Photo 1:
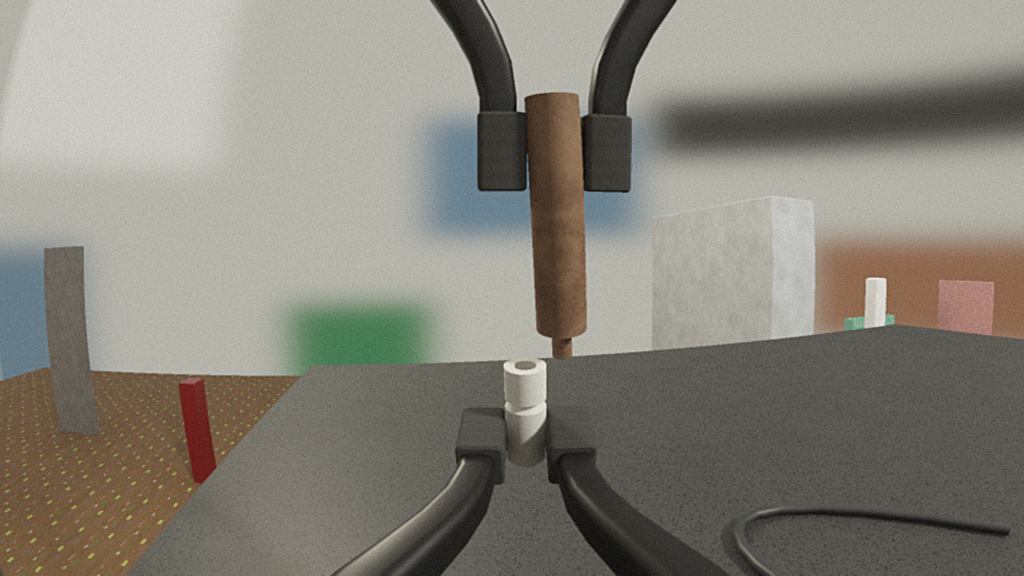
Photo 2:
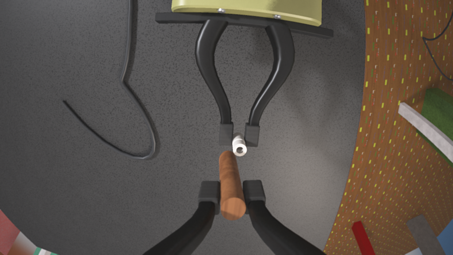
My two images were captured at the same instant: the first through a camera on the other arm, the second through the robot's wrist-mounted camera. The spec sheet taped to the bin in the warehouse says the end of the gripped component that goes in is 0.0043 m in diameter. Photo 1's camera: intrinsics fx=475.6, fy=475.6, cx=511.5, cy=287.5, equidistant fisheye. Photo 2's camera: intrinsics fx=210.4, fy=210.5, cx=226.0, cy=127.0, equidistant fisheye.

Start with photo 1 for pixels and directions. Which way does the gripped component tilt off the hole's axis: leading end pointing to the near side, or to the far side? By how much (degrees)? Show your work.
If it were straight, the gripped component would be seen about 67° from end-on
It's seen about 67° from end-on
Its rear end leans 67 - 67 = 0°
=> 0 degrees
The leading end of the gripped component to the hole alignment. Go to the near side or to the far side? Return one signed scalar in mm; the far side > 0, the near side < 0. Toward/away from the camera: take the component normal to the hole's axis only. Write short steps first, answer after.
Photo 1: leading end at (562, 355), hole at (525, 365)
Photo 2: leading end at (227, 155), hole at (239, 150)
Let g be the gap along the axis, d the offset away from photo 1's camera, and s the offset to the right in photo 1
s ≈ 7.7 mm
In photo 1 it looks 1.9 mm out along the axis: 0.91 g + 0.41 d - 0.02 s = 1.9
In photo 2 it looks 1.9 mm out along the axis: 0.41 g + 0.87 d - 0.27 s = 1.9
Solving: g = 0.2 mm, d = 4.5 mm
=> -4.5
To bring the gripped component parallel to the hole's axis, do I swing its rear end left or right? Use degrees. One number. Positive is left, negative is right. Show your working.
Leading end at (562, 355)
50 mm back along its center line: (552, 108)
If it were straight, that would be at (561, 108)
The difference has a component of 9.2 px left
At about 5.25 px/mm, that's 9.2 / 5.25 = 1.8 mm
Its rear end leans asin(1.8 / 50) = 2° that way, so its leading end points right
=> -2
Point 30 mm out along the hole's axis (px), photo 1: (522, 215)
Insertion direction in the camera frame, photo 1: [0.02, 0.97, 0.26]
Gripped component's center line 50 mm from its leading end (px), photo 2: (232, 206)
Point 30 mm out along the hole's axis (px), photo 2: (244, 174)
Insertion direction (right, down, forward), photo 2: [-0.01, -0.30, 0.95]
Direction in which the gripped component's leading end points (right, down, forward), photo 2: [-0.05, -0.31, 0.95]
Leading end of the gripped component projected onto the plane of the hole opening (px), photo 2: (227, 155)
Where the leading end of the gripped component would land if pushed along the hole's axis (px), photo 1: (562, 356)
